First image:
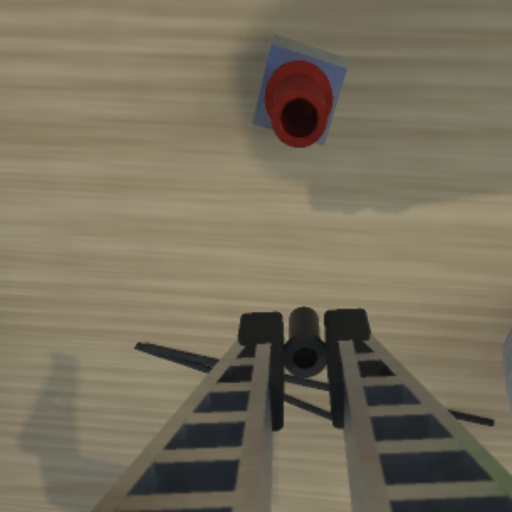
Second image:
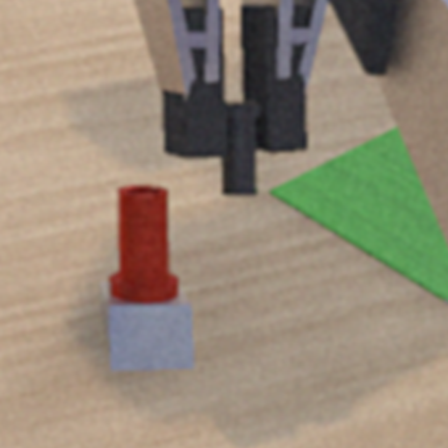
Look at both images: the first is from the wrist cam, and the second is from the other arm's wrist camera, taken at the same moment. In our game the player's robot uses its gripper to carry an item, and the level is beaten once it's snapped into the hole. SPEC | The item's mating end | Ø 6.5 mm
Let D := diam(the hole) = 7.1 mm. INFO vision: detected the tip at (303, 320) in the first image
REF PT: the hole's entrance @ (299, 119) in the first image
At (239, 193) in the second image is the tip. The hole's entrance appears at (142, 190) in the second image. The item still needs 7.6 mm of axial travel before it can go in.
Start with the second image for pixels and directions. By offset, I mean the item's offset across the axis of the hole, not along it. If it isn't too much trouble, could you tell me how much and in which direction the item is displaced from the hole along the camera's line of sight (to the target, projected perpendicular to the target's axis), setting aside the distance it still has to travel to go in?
35.0 mm toward the camera
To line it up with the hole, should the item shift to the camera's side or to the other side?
the other side
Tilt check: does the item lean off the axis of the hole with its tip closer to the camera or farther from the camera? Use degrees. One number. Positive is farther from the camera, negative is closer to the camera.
-3.2
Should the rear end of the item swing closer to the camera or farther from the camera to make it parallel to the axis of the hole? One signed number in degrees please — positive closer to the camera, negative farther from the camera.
+3.2
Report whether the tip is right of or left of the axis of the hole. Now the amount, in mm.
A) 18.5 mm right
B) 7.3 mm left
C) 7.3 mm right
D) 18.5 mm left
A
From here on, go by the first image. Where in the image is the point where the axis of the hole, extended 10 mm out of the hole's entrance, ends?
(299, 131)
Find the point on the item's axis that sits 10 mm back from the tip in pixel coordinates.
(304, 342)
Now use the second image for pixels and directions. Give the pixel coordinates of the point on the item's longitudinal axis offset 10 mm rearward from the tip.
(238, 138)
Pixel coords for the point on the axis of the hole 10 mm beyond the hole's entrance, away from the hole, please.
(142, 142)
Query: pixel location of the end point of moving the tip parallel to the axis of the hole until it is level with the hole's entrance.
(239, 235)
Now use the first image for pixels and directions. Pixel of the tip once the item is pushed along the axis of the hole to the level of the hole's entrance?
(303, 303)
